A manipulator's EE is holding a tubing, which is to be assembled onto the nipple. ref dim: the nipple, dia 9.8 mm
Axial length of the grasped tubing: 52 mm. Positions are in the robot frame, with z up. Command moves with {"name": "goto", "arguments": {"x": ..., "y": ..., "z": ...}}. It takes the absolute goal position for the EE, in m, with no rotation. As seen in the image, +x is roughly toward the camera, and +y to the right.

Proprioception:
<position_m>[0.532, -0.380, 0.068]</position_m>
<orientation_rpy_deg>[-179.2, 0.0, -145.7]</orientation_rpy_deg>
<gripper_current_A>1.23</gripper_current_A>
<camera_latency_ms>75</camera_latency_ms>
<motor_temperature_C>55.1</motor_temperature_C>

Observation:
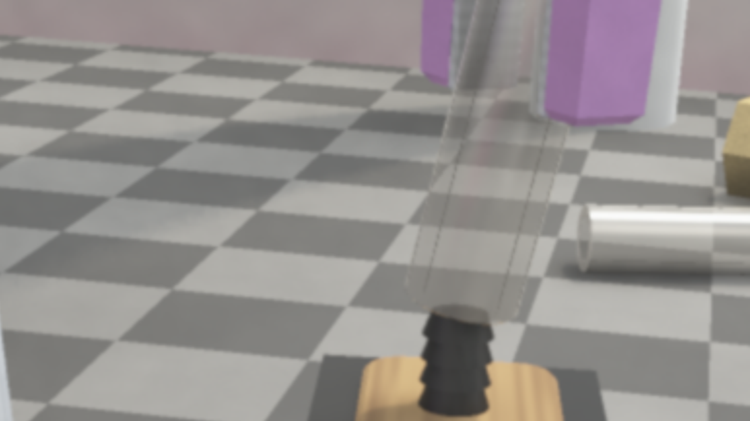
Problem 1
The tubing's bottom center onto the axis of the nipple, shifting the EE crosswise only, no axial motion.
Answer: {"name": "goto", "arguments": {"x": 0.532, "y": -0.380, "z": 0.068}}
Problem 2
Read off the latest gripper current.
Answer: 1.23 A
